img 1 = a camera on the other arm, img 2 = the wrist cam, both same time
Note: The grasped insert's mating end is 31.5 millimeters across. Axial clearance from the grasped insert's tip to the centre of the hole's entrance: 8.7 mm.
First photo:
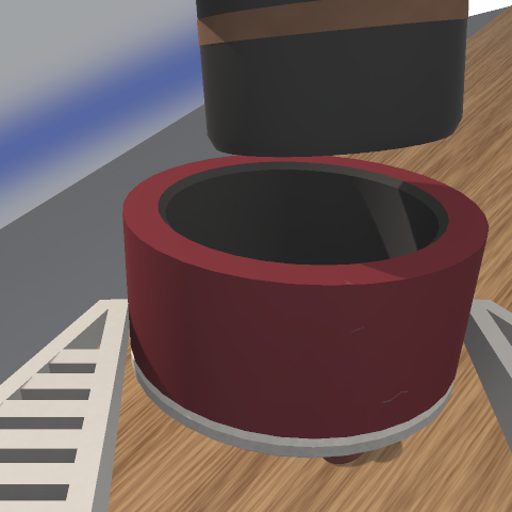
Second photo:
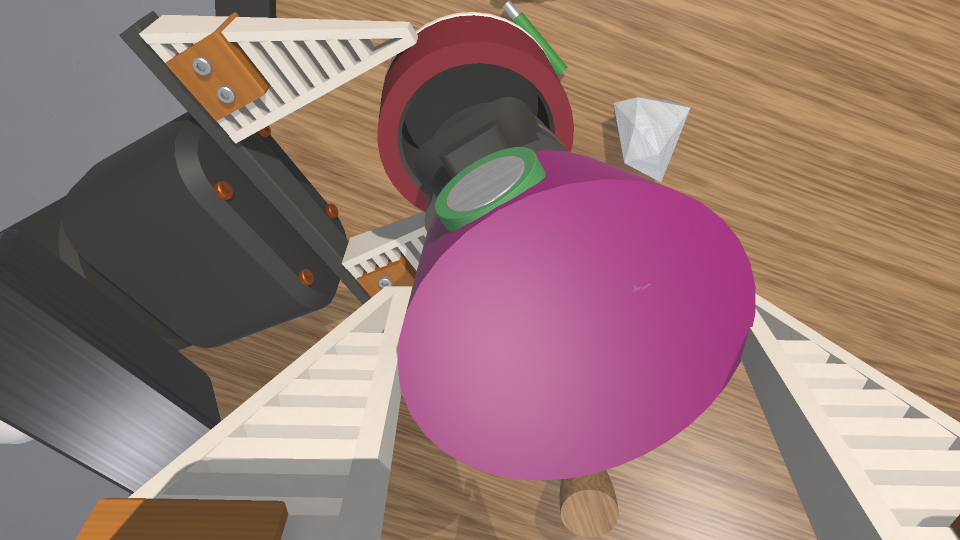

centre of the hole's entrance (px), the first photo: x=299, y=203
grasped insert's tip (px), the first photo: x=330, y=136
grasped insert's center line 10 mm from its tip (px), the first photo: x=328, y=54
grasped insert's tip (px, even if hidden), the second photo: x=490, y=168
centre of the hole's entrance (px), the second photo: x=476, y=142
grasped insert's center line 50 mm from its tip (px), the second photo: x=544, y=277
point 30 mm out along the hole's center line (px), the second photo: x=488, y=209
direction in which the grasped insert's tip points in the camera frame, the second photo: [-0.16, -0.49, 0.85]
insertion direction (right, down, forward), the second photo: [-0.08, -0.62, 0.78]
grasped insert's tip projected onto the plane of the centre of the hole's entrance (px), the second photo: x=487, y=151
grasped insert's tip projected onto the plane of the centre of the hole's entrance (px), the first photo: x=323, y=200
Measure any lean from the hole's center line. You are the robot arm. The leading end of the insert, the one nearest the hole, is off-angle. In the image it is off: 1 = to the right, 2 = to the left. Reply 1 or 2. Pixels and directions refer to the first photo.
1
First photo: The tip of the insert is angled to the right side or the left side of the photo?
It is angled to the right side.
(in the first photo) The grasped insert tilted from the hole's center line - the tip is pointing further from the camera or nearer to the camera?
nearer
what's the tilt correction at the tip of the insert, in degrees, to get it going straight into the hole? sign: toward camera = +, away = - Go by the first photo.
-7°
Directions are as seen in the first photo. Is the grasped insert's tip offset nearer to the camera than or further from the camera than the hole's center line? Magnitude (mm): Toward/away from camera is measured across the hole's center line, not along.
further, 1.7 mm
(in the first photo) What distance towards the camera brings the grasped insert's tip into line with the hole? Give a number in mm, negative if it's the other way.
1.7
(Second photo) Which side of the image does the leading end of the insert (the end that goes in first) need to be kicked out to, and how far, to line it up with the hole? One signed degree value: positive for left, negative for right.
-6°
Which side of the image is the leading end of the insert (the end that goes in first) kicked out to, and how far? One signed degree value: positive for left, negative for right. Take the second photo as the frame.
6°
